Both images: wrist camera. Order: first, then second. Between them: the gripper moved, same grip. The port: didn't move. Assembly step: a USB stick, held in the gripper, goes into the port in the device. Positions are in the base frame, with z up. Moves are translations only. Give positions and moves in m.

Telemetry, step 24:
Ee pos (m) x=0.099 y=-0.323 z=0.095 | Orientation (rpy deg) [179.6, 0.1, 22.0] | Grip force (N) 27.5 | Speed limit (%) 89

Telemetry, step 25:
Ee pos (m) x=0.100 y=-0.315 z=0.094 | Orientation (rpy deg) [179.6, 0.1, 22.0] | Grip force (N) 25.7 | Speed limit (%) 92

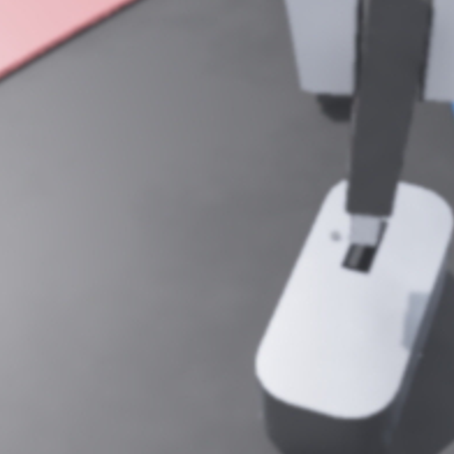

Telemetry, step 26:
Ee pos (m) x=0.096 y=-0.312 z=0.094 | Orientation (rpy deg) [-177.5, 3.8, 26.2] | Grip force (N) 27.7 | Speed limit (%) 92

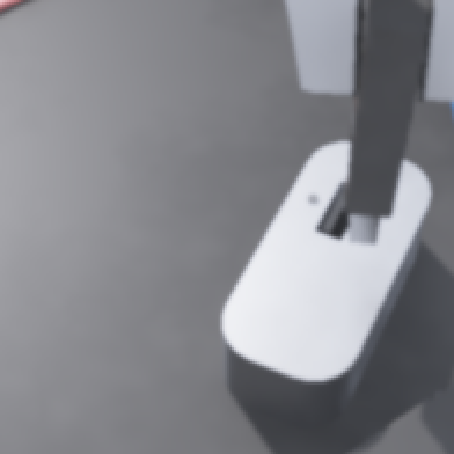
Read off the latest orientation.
[-177.5, 3.8, 26.2]
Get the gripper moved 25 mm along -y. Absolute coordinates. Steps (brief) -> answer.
Now at x=0.096 y=-0.312 z=0.094
Move by x=0.000 y=-0.025 z=0.000
x: 0.096 + 0.000 = 0.096
y: -0.312 - 0.025 = -0.337
z: 0.094 + 0.000 = 0.094
So: x=0.096 y=-0.337 z=0.094
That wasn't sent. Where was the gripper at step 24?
x=0.099 y=-0.323 z=0.095
